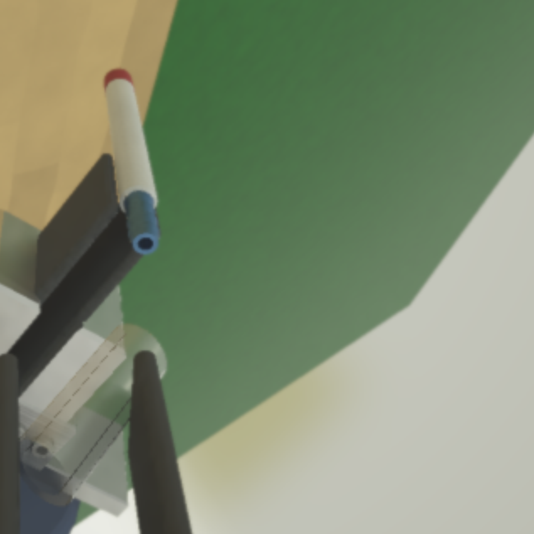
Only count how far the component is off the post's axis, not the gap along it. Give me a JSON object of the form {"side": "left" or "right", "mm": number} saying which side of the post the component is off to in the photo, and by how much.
{"side": "left", "mm": 3.9}
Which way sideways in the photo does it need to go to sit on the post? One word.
right
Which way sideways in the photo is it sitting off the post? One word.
left
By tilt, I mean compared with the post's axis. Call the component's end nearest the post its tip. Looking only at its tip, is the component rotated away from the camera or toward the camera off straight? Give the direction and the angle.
Away from the camera, 7°
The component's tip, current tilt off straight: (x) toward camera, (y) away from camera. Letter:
y
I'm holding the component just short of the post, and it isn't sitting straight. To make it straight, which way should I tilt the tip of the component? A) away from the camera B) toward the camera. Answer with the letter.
B
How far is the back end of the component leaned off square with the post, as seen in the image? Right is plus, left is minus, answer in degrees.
-34°
